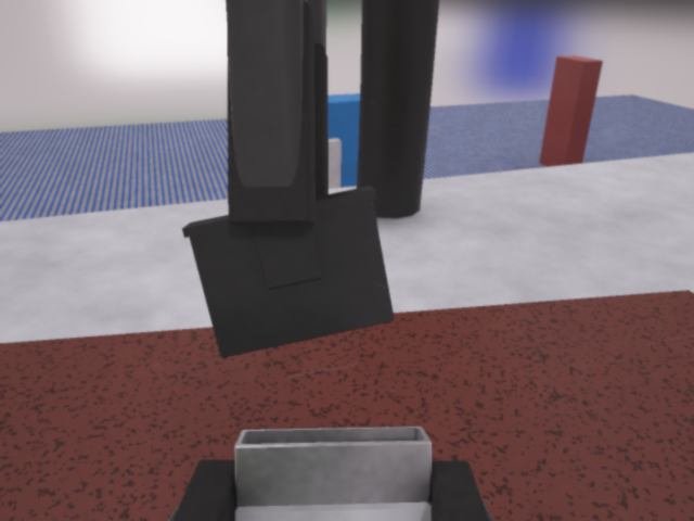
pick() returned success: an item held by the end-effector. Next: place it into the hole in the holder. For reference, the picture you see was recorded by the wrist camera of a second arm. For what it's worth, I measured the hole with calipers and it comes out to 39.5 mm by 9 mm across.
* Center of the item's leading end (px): (308, 333)
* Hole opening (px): (333, 435)
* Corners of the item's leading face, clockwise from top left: (225, 345), (389, 309), (395, 321), (220, 359)
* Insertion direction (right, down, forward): [0.01, 1.00, 0.01]
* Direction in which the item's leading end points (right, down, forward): [0.19, 0.96, 0.22]
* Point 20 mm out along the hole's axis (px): (332, 345)
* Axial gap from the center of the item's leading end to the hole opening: 22.3 mm
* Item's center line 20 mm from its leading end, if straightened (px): (307, 244)
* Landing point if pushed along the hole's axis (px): (308, 432)
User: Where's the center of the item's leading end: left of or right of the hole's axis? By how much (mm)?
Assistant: Left, 5.5 mm
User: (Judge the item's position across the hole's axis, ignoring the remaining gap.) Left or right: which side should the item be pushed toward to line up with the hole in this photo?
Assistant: right
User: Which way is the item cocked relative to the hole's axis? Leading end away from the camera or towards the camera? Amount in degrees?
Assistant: Away, 12°
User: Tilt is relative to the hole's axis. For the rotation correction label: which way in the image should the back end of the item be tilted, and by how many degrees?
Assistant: Right, 11°
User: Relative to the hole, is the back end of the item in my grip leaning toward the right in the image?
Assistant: No
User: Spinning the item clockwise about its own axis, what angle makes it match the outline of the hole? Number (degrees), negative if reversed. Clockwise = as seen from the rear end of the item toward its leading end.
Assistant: 1
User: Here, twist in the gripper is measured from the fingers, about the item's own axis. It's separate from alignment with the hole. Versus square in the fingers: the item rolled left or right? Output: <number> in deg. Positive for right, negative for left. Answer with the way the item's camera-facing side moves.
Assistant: 8
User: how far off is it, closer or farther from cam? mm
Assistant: farther, 2.7 mm
